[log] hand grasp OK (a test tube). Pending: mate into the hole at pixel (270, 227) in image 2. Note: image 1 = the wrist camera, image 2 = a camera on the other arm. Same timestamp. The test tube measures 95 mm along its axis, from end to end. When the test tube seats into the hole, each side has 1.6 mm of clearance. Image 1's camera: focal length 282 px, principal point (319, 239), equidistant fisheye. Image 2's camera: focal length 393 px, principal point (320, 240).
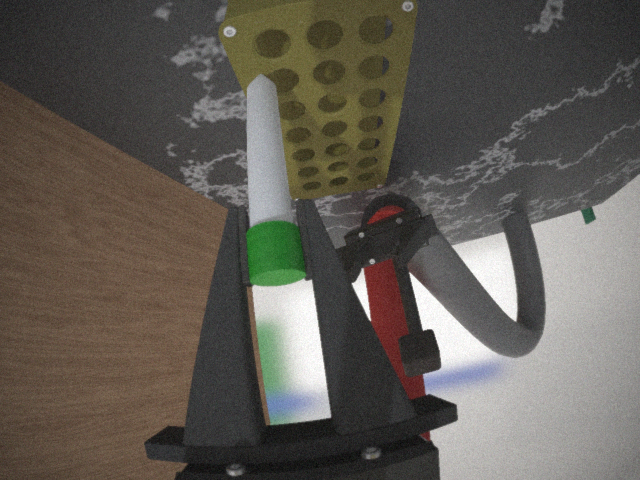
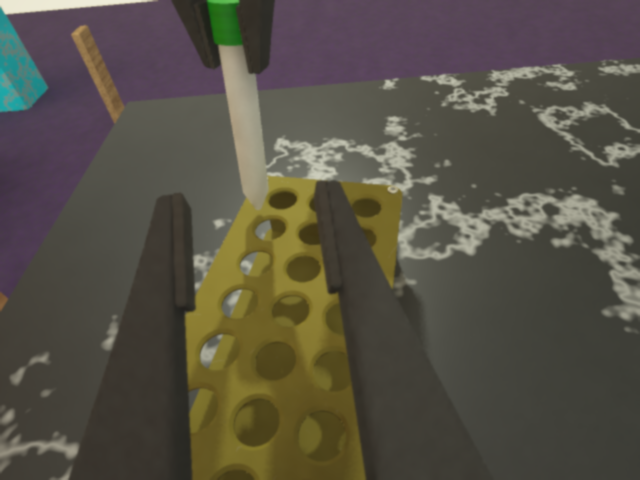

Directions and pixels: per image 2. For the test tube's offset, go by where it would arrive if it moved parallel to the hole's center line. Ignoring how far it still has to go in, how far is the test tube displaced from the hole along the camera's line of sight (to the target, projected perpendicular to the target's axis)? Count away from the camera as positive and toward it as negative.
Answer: +12.5 mm
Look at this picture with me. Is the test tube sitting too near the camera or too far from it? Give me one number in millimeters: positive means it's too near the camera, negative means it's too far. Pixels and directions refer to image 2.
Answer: -12.5 mm
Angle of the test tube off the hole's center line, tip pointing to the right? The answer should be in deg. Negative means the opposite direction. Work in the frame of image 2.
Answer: -4
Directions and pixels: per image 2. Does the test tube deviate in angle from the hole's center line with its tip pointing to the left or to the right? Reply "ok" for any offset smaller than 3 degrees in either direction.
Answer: Left
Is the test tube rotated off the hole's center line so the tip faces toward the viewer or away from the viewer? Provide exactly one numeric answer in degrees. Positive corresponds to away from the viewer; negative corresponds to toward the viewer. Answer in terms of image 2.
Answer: -4
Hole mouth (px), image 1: (283, 82)
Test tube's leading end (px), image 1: (261, 76)
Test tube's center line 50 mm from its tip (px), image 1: (265, 153)
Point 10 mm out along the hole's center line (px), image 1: (284, 95)
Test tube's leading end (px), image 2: (258, 208)
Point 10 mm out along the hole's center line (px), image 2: (267, 212)
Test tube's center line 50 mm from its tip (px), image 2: (245, 117)
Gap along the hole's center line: 3.6 mm
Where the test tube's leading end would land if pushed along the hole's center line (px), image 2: (259, 213)
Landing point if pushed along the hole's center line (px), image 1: (260, 72)
